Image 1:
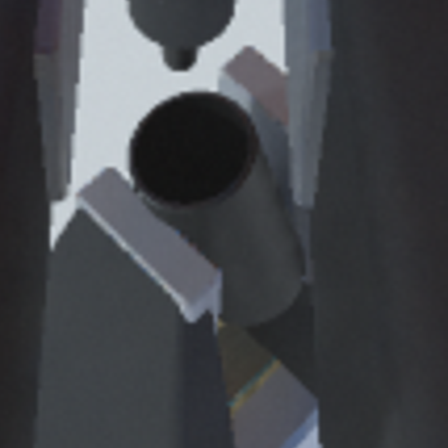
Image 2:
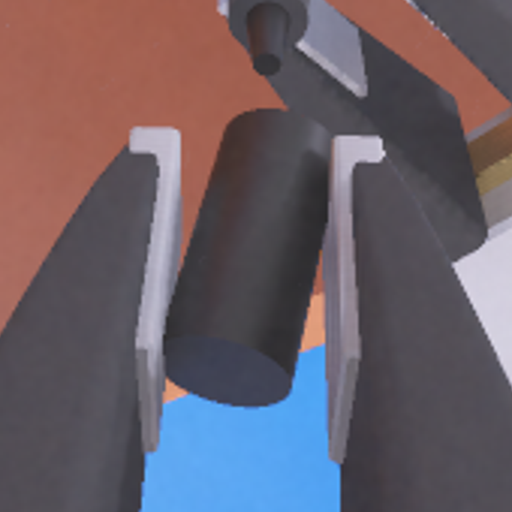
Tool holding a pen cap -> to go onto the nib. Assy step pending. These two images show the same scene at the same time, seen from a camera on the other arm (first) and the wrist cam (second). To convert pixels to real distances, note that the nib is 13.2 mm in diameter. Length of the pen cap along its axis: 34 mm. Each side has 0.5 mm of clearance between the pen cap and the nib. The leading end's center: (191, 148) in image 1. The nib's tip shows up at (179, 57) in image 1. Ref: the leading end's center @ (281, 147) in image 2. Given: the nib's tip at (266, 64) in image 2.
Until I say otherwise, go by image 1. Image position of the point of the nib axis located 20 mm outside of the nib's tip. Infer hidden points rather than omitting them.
(177, 144)
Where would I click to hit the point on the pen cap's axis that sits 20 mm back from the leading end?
(226, 222)
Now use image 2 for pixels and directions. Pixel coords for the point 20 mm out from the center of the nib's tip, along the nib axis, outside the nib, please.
(263, 160)
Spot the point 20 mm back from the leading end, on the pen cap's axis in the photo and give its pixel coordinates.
(248, 272)
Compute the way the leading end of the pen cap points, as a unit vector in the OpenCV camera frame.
[0.23, -0.75, 0.62]
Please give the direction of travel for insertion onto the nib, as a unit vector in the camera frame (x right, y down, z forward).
[0.05, -0.65, 0.75]
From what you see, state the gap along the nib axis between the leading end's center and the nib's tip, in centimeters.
1.20 cm
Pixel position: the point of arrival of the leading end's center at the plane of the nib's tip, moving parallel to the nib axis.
(282, 91)
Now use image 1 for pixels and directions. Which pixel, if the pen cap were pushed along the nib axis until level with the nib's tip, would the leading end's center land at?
(193, 95)
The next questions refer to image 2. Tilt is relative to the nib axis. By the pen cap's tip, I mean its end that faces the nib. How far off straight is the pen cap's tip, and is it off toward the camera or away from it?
10°, toward the camera
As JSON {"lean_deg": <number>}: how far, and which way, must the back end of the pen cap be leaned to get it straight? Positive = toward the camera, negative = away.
{"lean_deg": 10}
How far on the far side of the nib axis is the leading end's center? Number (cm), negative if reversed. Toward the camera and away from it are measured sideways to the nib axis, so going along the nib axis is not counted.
0.47
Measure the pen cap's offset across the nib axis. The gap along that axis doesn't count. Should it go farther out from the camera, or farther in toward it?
Farther in toward the camera, 4.7 mm.
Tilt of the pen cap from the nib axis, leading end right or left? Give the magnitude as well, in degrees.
Right, 11°
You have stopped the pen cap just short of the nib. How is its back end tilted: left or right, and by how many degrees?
Left, 11°
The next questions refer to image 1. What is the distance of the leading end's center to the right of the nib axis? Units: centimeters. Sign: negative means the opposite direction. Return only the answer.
0.17
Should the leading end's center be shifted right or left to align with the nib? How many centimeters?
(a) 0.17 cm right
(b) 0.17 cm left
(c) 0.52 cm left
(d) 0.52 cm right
b
